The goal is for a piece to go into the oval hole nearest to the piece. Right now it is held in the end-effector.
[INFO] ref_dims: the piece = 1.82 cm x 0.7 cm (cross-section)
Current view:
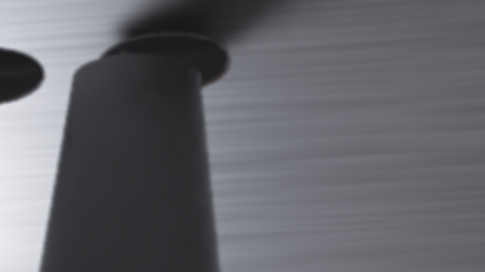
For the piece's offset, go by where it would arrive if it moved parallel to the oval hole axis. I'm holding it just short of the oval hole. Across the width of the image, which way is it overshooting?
To the left.
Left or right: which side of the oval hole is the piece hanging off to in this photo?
left
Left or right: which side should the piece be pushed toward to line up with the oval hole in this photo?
right
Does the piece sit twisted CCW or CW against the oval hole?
It sits twisted 5° CW.
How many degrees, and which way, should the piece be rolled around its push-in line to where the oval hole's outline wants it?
5° counterclockwise.
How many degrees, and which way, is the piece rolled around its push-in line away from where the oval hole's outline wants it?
5° clockwise.
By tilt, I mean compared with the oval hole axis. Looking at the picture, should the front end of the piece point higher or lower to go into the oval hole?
lower
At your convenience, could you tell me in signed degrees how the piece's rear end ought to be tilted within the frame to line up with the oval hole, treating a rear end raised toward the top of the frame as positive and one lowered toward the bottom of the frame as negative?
+4°
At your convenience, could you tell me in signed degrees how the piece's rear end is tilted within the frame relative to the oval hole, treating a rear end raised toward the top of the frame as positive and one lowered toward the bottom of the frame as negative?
-4°
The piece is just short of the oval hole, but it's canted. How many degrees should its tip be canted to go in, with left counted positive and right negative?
-5°
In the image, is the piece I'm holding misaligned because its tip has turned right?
No
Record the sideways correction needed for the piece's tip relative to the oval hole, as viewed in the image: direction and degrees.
Right, 5°
